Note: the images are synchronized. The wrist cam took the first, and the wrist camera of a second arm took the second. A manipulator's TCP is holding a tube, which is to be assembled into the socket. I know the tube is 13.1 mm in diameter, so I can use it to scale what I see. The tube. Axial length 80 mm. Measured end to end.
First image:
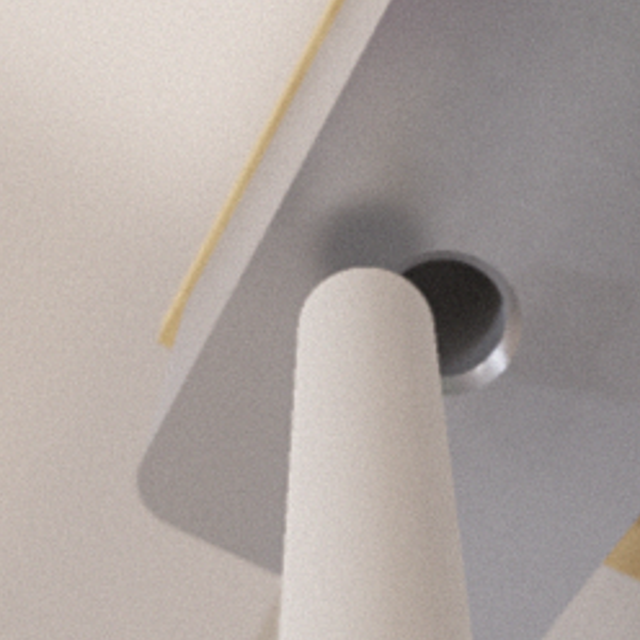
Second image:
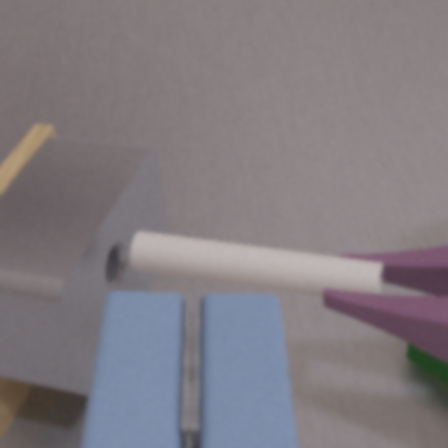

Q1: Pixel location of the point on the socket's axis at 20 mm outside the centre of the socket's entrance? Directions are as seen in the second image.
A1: (170, 273)
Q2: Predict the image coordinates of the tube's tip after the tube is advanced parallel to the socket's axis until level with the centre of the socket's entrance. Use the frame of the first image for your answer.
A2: (368, 291)
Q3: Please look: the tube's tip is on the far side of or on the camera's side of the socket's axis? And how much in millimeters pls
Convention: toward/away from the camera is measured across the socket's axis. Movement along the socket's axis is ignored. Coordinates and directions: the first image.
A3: Camera's side, 3.8 mm
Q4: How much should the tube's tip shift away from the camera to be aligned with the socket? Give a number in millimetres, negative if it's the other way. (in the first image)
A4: 3.8
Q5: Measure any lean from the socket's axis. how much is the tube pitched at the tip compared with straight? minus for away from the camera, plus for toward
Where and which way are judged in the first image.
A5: -2°
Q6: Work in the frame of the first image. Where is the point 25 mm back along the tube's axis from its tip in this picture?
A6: (369, 455)
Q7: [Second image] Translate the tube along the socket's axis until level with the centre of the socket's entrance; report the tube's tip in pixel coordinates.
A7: (111, 246)
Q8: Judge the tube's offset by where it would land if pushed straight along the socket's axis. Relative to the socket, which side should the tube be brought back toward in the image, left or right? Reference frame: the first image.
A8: Right
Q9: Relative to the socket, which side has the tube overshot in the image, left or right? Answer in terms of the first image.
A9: Left
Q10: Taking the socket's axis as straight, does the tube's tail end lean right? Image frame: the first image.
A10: Yes
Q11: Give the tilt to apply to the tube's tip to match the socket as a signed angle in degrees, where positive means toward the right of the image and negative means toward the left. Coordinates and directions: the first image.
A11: +2°
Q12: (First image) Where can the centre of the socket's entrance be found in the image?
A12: (442, 325)
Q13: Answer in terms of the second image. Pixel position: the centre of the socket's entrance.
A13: (115, 265)
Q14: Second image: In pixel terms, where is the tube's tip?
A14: (137, 250)
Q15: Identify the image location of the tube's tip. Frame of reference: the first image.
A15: (366, 332)
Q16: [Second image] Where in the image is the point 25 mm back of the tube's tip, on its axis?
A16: (209, 260)
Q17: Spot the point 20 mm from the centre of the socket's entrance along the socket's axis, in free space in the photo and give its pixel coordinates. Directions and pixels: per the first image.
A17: (447, 419)
